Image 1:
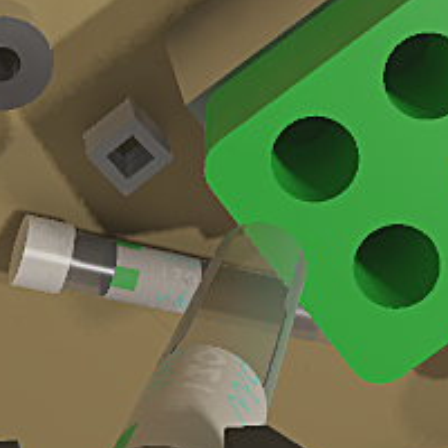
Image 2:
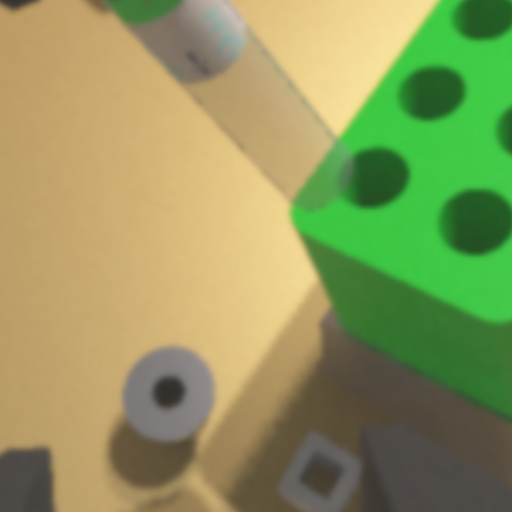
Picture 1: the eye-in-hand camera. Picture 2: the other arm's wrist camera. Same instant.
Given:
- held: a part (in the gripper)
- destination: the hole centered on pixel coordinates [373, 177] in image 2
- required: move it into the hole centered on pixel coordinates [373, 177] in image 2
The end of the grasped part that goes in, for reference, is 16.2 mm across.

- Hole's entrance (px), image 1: (315, 159)
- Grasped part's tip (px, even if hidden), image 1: (260, 264)
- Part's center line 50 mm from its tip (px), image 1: (206, 402)
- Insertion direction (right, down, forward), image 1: [-0.02, -0.11, 0.99]
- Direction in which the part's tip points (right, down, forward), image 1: [0.17, -0.12, 0.98]
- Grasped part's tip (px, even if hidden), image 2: (319, 177)
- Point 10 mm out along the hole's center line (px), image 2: (364, 152)
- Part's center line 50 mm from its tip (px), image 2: (206, 46)
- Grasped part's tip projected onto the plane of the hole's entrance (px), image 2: (345, 237)
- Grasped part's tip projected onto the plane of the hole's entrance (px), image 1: (255, 220)
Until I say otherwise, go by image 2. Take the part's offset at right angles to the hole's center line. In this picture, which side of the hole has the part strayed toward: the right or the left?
It has strayed toward the left.
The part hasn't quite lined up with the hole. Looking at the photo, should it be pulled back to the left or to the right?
It should be pulled back to the right.
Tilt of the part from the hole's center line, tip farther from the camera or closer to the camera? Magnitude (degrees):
Farther, 1.1°
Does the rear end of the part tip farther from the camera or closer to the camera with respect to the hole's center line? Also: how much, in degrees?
Closer, 1.1°
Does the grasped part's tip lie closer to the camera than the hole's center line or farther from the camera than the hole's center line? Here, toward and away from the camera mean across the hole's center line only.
Closer
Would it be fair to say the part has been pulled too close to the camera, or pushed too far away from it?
pulled
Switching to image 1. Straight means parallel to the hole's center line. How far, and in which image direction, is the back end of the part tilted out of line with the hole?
10.6° to the left
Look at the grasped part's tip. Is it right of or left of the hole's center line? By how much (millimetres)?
Left, 14 mm
